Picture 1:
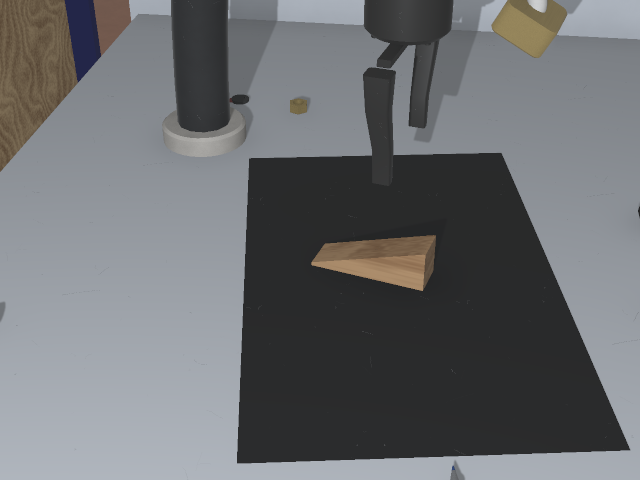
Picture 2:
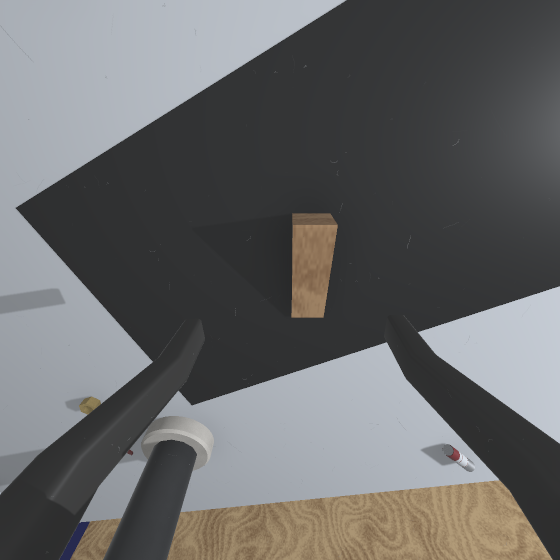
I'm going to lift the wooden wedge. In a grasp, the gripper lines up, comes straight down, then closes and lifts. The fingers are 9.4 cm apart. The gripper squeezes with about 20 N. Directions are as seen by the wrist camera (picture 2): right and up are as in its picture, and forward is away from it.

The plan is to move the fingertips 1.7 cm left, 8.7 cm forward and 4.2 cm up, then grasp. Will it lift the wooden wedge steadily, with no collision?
No
